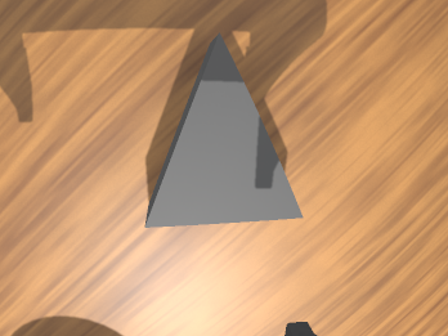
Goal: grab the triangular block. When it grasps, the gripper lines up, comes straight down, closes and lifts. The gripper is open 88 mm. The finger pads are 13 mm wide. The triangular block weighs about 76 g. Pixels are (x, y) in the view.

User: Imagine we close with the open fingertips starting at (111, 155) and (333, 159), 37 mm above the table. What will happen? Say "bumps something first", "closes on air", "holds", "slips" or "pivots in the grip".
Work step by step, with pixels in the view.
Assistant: Way in: clear.
Between the pads: nothing. They close 3 mm short of it.
Answer: closes on air
